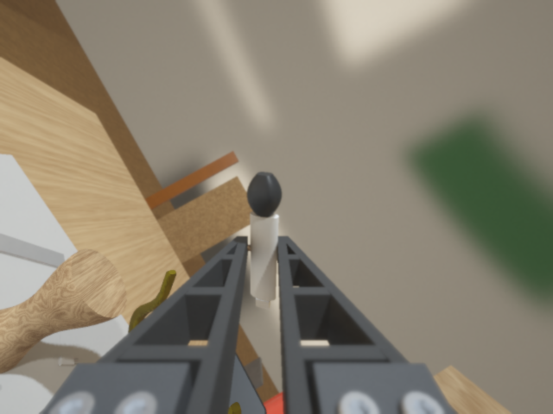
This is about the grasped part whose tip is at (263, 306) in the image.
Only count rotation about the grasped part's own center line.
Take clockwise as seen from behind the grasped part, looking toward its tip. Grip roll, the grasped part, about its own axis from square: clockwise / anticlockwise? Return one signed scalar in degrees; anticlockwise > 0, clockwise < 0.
-20
